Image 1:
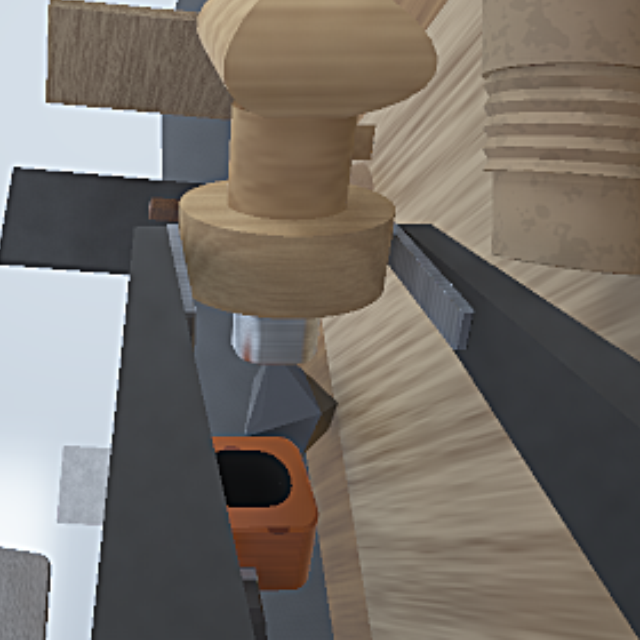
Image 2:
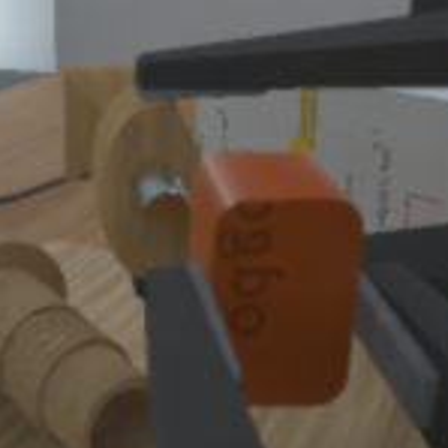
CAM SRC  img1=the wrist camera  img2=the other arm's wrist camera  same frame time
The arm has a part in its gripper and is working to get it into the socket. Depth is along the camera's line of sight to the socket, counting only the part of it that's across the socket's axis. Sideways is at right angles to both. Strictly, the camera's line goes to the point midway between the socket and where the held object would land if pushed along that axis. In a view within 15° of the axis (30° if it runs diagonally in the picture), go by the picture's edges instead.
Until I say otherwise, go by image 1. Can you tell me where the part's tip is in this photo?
(273, 347)
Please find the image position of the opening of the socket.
(243, 477)
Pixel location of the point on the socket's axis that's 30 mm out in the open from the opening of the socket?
(254, 373)
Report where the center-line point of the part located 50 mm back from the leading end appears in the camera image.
(292, 134)
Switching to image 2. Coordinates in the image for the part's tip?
(167, 229)
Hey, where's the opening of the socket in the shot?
(249, 263)
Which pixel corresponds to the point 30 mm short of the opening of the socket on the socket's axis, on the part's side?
(214, 192)
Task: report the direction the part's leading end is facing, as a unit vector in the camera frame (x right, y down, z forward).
[0.07, 0.29, -0.96]
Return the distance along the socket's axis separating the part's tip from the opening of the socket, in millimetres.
26.5 mm
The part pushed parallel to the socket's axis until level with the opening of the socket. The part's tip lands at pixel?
(188, 298)
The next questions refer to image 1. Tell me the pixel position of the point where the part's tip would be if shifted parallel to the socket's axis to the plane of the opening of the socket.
(263, 435)
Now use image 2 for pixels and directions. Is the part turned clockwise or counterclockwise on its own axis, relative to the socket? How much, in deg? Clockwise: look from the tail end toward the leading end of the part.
0 degrees
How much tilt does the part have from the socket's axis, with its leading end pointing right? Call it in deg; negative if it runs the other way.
+3
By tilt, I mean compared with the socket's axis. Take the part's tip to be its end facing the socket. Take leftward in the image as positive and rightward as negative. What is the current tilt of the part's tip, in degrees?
-3°
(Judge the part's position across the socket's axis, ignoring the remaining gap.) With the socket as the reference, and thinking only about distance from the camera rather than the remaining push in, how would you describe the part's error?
Further from the camera than the target
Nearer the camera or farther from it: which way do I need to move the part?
Nearer the camera.
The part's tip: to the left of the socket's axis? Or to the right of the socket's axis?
Left
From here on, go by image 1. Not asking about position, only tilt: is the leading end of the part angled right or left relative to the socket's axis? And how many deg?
Right, 1 degree
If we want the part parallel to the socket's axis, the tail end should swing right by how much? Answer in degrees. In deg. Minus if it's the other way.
+1
